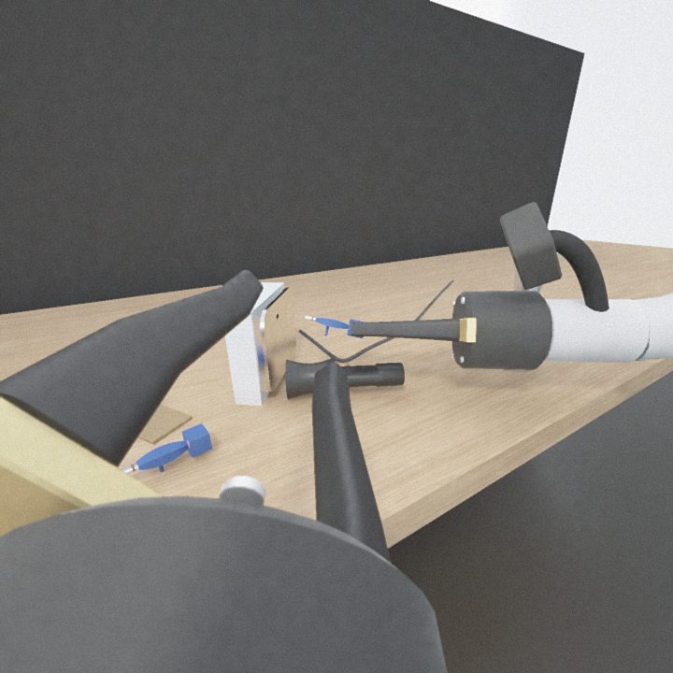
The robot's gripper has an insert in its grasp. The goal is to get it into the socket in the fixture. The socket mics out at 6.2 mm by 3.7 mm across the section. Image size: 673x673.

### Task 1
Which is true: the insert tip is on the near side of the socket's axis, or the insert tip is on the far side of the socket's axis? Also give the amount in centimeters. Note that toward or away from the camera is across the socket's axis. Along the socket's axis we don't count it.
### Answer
Unclear from this view: probably between 1.10 cm to the near side and 0.10 cm to the far side. I'd look again from closer, or from another side.
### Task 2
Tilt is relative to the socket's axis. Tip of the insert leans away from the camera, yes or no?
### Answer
No
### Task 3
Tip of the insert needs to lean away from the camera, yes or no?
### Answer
Yes
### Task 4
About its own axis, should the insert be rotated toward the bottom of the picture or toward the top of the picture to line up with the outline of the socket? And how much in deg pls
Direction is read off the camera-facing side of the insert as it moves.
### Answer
Unclear from this view: probably between 12 deg up and 60 deg down. A closer look or another angle would help.
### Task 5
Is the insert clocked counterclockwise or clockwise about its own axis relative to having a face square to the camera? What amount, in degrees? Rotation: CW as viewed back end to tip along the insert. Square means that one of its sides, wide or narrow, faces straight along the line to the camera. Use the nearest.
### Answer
Can't tell exactly from this view: somewhere between 47 deg clockwise and 25 deg counterclockwise. I'd look again from closer, or from another side.
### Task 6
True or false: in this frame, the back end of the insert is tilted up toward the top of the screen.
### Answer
False
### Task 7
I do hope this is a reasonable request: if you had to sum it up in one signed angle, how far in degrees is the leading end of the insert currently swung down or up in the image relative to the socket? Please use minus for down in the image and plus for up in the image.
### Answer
+11°
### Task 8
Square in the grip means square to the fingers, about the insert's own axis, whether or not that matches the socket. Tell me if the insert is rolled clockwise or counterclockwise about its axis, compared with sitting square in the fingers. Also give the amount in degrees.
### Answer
Can't tell exactly from this view: somewhere between 31 deg clockwise and 41 deg counterclockwise. A closer look or another angle would help.
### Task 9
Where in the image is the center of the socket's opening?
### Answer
(277, 316)
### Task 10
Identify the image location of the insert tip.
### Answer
(305, 317)
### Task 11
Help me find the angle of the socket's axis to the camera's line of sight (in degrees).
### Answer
73 deg
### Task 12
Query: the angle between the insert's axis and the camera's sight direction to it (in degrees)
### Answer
86 deg
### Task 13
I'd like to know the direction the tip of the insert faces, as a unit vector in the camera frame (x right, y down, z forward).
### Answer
[-0.98, -0.22, -0.04]
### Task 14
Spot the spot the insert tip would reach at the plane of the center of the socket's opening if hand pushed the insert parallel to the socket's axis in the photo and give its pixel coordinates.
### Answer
(277, 316)
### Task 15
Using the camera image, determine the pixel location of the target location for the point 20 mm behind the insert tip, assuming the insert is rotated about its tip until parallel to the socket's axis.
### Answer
(328, 317)
